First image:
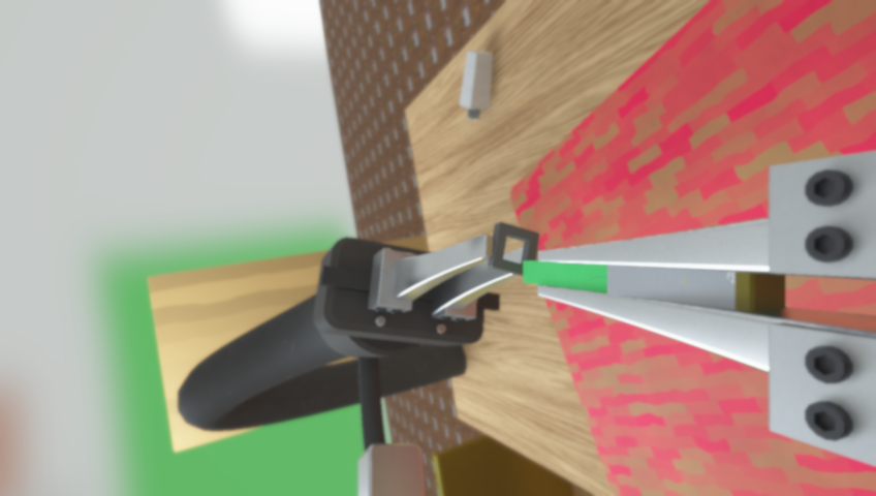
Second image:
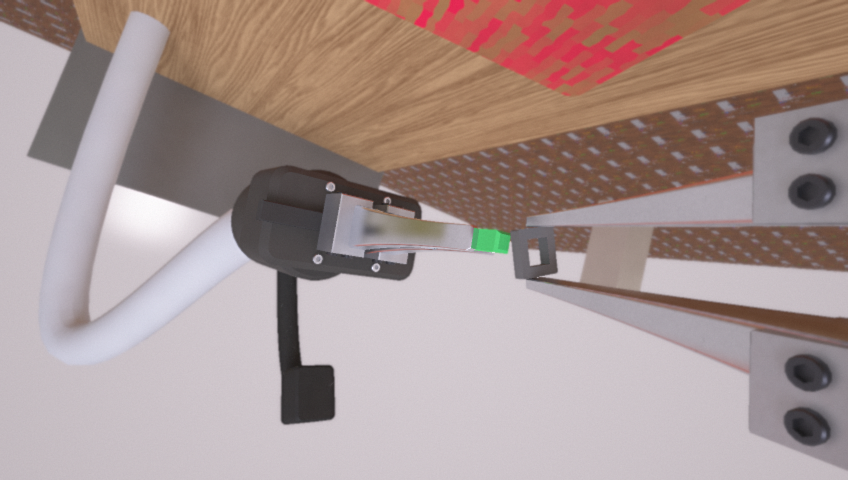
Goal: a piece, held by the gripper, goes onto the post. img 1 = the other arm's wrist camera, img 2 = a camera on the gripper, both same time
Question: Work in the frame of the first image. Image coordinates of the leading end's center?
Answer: (516, 249)

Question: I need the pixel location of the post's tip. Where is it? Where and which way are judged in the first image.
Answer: (530, 271)

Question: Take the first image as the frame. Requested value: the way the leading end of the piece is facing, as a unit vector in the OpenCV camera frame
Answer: [0.32, -0.12, -0.94]

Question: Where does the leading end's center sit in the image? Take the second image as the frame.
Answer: (529, 252)

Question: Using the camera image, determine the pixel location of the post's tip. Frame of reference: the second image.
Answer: (504, 242)

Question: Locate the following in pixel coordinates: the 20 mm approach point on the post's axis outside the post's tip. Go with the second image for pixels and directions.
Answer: (555, 247)

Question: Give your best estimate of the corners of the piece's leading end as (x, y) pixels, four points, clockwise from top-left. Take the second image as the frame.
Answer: (509, 230), (544, 226), (548, 273), (514, 279)

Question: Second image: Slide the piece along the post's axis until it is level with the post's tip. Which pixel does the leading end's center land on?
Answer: (517, 251)

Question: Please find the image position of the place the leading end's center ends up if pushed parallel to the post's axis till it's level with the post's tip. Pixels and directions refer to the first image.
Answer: (525, 249)

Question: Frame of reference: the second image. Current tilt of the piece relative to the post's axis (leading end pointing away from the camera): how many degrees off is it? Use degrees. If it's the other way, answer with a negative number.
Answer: 6

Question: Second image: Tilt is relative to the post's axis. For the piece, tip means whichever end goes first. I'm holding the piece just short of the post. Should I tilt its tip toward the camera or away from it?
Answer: Toward the camera.

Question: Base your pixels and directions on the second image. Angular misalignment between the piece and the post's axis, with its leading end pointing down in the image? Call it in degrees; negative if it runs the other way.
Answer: 6

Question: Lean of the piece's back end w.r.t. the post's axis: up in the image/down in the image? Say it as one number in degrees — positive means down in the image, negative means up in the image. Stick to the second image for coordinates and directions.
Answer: -6

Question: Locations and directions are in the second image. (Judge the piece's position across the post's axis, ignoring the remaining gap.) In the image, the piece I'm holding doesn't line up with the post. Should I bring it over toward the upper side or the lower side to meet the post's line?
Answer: upper

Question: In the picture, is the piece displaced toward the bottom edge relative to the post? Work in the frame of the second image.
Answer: Yes

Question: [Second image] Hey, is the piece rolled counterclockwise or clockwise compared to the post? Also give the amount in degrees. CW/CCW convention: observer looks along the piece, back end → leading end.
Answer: 14° counterclockwise

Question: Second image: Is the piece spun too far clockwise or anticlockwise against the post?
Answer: anticlockwise

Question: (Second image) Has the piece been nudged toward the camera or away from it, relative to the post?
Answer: Away from it

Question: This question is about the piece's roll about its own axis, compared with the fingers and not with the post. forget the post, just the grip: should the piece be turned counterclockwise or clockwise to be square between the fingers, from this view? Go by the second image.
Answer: clockwise

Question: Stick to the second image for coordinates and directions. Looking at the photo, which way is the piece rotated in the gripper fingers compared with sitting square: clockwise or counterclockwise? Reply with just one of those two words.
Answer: counterclockwise

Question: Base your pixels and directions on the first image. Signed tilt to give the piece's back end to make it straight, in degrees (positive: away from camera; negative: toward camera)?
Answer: -6°

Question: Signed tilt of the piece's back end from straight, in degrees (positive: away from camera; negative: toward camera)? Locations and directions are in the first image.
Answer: +6°
